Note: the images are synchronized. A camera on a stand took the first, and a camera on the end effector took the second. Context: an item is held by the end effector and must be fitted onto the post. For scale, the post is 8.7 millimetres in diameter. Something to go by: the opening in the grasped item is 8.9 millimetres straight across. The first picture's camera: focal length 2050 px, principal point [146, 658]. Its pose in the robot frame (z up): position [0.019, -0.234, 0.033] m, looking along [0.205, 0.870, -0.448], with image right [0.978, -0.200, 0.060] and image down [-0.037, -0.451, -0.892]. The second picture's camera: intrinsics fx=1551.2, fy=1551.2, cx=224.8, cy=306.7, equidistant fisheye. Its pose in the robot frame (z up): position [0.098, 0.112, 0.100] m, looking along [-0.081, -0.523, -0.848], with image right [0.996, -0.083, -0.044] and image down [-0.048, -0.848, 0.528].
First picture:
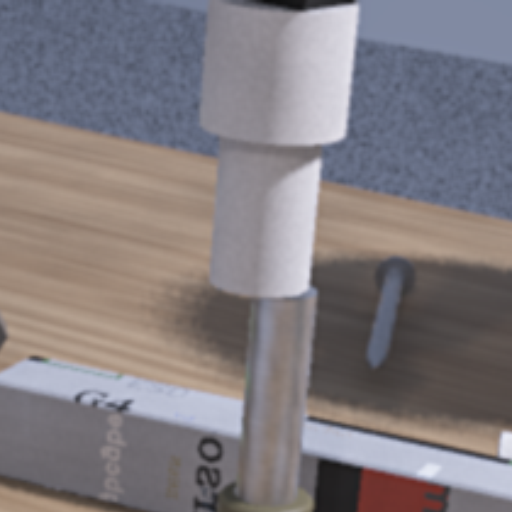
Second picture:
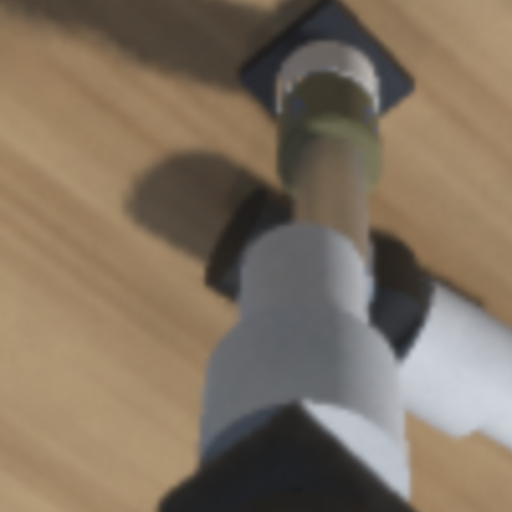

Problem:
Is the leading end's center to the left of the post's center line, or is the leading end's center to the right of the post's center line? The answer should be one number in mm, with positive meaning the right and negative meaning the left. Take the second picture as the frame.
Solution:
-3.3

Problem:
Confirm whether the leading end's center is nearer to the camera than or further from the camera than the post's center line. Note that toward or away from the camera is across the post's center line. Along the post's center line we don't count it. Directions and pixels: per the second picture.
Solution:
Nearer

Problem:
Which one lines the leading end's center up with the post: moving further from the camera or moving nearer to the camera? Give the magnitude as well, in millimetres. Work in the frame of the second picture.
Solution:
Further, 1.8 mm
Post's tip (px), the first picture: [285, 289]
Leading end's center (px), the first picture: [258, 284]
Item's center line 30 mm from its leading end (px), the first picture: [278, 57]
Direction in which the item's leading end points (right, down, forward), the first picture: [-0.06, 0.89, 0.45]
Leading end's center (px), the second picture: [302, 276]
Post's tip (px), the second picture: [333, 288]
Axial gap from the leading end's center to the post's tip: 0.2 mm
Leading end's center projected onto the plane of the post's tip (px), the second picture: [302, 275]
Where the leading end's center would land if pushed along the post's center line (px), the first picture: [258, 285]
